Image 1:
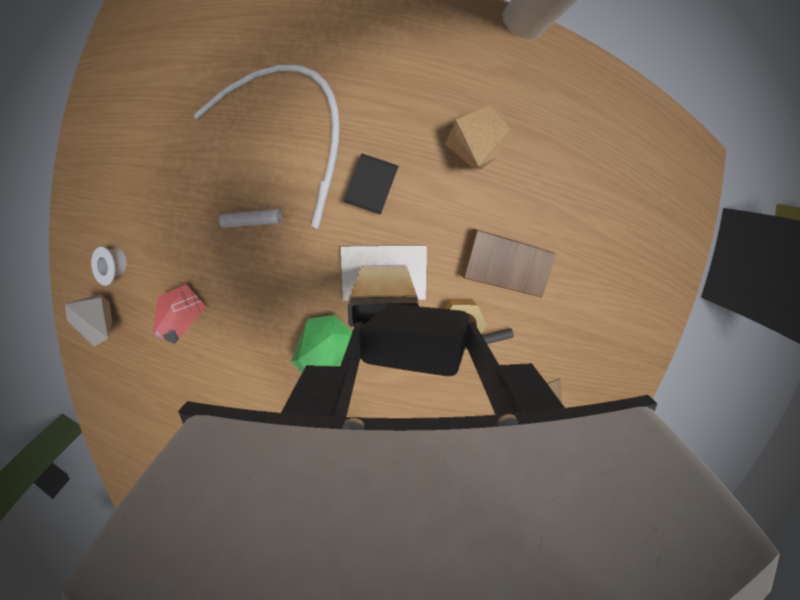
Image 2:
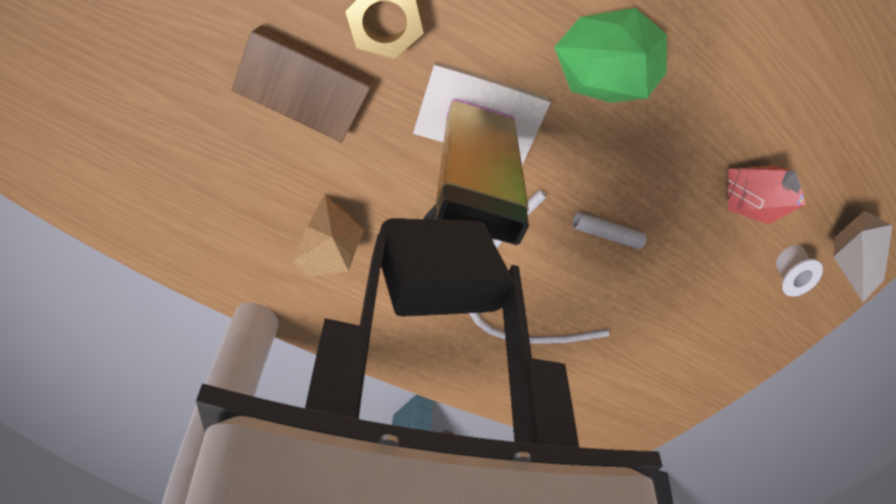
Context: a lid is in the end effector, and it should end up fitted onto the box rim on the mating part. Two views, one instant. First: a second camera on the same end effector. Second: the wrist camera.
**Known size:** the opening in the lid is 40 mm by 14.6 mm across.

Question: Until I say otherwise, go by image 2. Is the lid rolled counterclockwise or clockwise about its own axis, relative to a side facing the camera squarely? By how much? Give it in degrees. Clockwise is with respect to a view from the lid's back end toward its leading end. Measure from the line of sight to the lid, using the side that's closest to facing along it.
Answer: 31.9 degrees clockwise

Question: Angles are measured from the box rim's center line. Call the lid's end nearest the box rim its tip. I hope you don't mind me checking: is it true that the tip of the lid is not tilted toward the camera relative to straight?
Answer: No

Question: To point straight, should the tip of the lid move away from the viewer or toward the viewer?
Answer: away

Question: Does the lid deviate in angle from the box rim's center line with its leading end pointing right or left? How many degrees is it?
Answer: 20.0 degrees left

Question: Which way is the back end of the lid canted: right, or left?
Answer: It's canted right.

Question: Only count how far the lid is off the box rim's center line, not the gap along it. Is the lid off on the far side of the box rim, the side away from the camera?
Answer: No
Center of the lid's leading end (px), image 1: [425, 323]
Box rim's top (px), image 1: [383, 315]
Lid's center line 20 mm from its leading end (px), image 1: [415, 339]
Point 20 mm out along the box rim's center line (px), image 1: [383, 328]
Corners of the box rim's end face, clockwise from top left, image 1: [347, 303], [419, 302], [418, 326], [348, 326]
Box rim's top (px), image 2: [482, 223]
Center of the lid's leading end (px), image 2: [431, 236]
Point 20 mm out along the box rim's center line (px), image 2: [483, 254]
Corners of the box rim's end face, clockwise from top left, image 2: [443, 198], [530, 223], [518, 246], [434, 223]
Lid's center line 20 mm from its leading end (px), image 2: [446, 272]
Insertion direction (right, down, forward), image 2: [0.05, -0.65, 0.76]
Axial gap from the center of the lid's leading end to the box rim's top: 17 mm
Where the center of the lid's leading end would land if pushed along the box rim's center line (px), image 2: [434, 211]
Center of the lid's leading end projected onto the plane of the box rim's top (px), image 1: [422, 312]

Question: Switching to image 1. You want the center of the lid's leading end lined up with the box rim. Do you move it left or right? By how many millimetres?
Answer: 21 mm left

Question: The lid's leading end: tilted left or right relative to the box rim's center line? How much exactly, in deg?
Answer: 20.4 degrees right

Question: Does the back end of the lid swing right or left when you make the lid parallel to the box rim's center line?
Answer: Right
